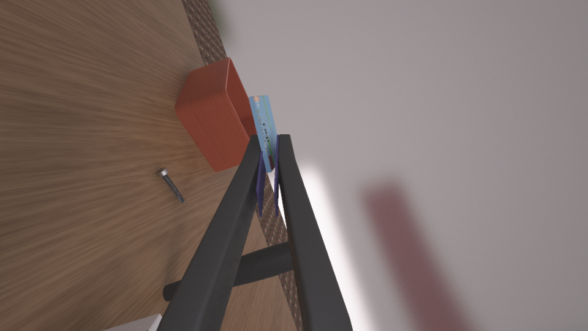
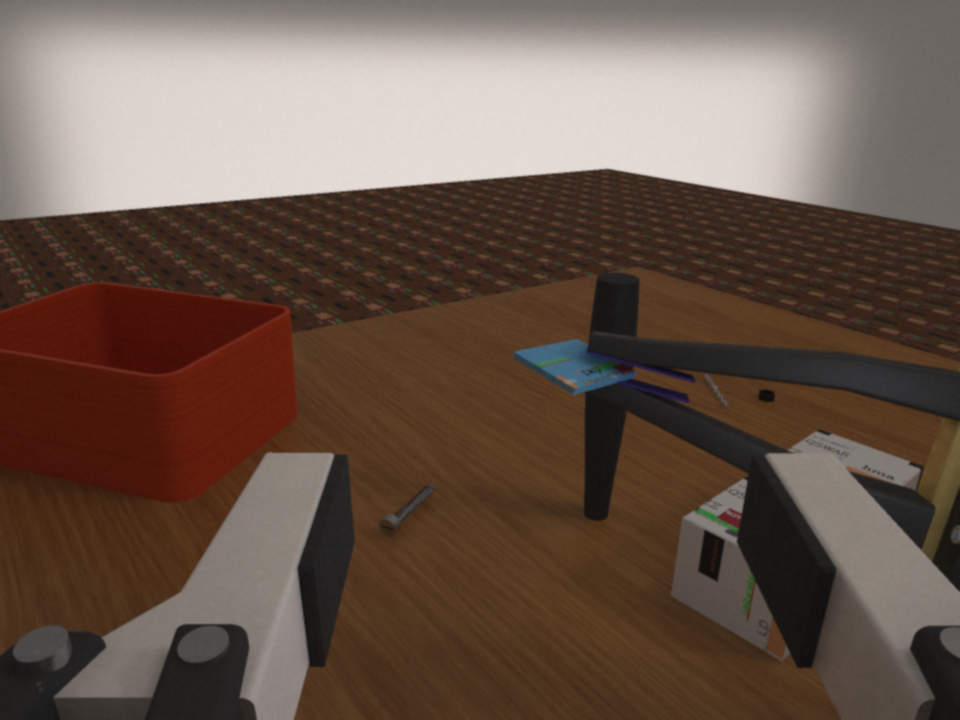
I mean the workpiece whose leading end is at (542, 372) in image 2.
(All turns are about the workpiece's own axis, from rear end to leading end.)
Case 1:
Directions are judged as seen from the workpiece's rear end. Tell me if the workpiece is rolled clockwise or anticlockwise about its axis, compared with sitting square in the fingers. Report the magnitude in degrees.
10° anticlockwise

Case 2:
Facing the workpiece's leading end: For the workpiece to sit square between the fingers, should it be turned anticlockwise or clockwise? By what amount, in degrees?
10° anticlockwise

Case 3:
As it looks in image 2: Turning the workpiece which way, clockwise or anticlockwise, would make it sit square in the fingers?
anticlockwise

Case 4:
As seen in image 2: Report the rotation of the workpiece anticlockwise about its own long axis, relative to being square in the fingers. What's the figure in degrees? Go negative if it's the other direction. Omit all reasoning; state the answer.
-10
